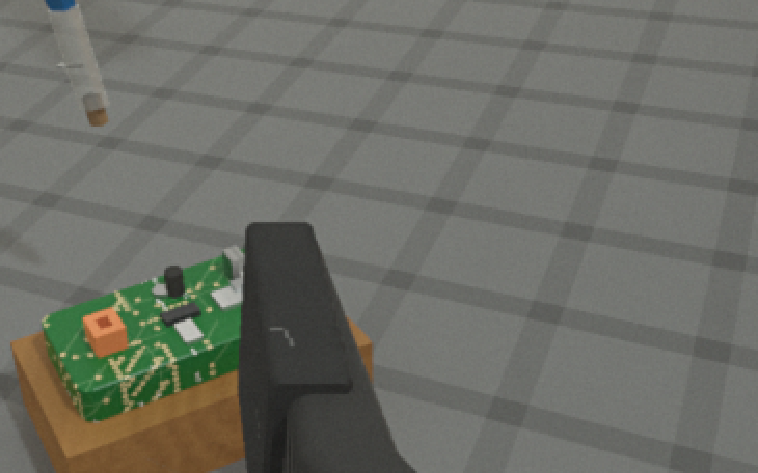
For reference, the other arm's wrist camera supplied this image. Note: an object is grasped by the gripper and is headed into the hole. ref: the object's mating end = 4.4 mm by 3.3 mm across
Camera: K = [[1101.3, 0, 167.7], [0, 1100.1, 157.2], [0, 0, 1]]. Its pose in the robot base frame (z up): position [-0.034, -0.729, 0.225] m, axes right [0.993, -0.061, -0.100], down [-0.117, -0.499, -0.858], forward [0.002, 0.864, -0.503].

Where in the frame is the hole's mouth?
(103, 322)

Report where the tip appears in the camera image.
(99, 123)

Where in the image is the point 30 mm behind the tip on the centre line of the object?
(68, 25)

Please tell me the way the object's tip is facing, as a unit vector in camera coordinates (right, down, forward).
[0.26, 0.88, 0.41]

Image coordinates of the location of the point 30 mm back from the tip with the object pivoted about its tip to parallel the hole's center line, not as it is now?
(84, 26)

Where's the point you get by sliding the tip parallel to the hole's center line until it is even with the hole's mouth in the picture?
(116, 232)

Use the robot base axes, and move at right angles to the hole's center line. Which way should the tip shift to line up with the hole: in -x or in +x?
-x

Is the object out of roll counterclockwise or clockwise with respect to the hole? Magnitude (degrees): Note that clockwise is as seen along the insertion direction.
Hard to tell from this view: somewhere between 6.0 degrees clockwise and 41.0 degrees counterclockwise. I'd look again from closer, or from another side.

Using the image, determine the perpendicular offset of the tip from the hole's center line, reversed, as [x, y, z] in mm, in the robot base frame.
[-4.1, -41.9, 0.0]

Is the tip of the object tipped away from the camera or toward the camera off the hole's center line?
Toward

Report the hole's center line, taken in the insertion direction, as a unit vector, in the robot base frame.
[0.00, 0.00, -1.00]

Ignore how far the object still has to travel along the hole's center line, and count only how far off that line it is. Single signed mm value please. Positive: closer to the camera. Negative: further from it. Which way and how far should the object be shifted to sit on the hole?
41.4

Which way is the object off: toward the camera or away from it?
Away from the camera, 41.4 mm.

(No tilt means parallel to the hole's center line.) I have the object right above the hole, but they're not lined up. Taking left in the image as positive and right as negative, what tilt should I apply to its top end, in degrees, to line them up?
-8.3°

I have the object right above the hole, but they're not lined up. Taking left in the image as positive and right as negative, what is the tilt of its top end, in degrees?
8.3°

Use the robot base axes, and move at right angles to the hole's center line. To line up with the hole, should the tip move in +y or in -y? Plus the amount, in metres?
-y, 0.0419 m
